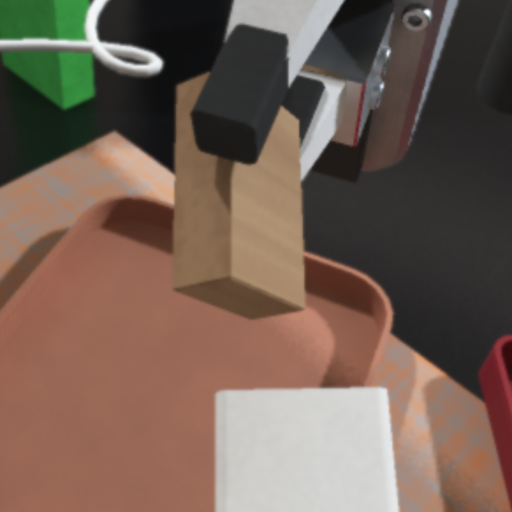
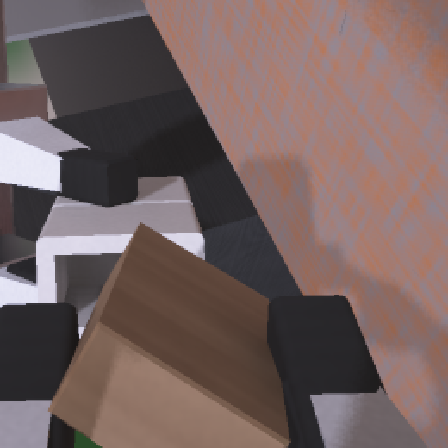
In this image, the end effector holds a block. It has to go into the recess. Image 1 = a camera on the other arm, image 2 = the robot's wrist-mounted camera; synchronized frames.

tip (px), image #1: (241, 301)
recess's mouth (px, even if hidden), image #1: (298, 422)
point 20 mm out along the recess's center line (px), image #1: (290, 247)
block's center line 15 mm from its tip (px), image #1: (240, 188)
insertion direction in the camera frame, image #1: [0.00, 0.91, -0.42]
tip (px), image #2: (185, 290)
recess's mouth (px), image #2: (121, 289)
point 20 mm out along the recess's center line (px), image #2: (118, 356)
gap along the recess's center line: 16.9 mm
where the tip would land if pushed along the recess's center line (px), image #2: (176, 244)
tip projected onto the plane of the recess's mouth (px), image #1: (243, 440)

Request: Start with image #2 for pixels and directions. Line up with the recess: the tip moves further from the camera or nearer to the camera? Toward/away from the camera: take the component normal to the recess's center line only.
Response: further

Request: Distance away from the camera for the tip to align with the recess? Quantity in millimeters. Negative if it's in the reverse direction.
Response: 5.8

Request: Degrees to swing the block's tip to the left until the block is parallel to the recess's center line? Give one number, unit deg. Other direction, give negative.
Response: 7.3

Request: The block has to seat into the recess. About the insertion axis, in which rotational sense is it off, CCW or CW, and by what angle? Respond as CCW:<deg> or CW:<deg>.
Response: CW:31.5

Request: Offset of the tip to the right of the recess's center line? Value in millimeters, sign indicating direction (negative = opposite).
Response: 8.0

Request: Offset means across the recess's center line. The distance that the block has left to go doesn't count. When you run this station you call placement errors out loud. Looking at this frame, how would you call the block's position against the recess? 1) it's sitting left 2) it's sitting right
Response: 2

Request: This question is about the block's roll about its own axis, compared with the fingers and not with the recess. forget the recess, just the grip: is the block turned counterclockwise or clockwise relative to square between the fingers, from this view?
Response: clockwise
